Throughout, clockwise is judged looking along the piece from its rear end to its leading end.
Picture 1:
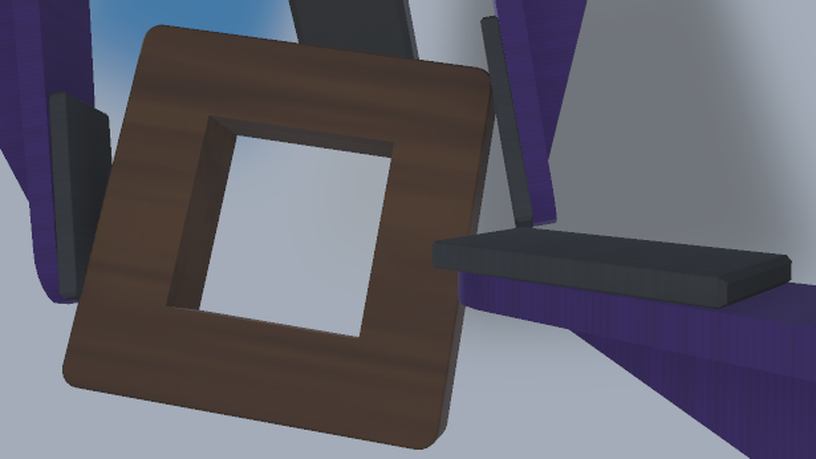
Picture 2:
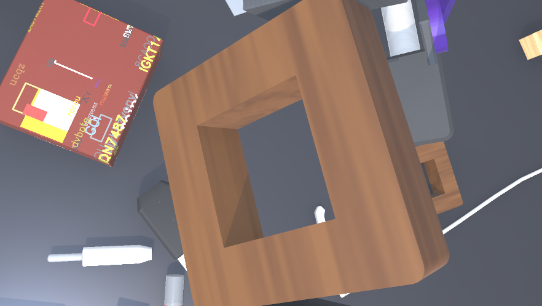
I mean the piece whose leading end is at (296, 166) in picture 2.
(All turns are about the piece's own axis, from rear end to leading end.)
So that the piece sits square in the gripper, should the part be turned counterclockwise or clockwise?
clockwise
